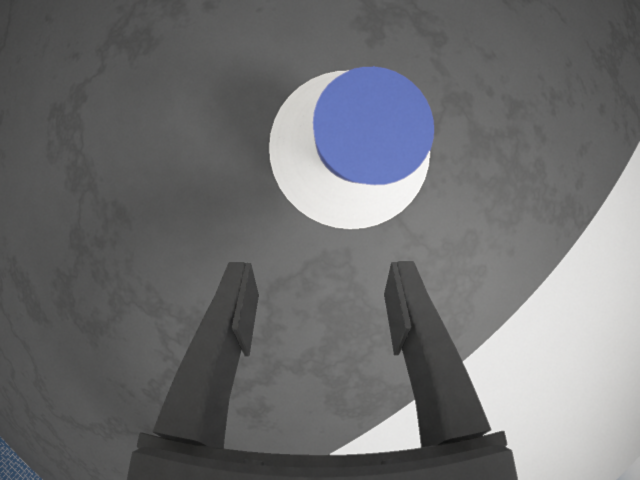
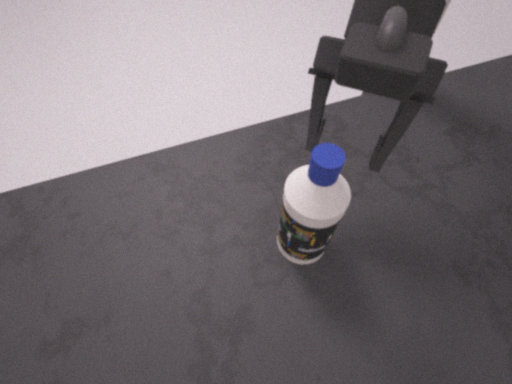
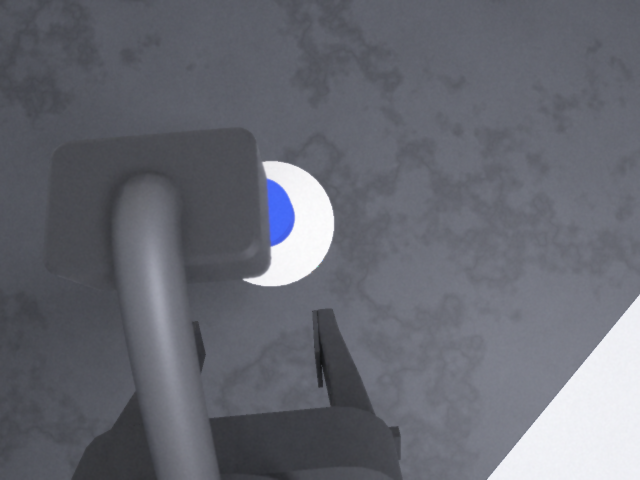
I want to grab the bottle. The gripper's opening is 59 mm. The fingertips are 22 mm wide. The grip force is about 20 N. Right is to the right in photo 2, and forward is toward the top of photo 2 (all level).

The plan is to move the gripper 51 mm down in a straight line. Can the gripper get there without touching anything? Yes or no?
Yes
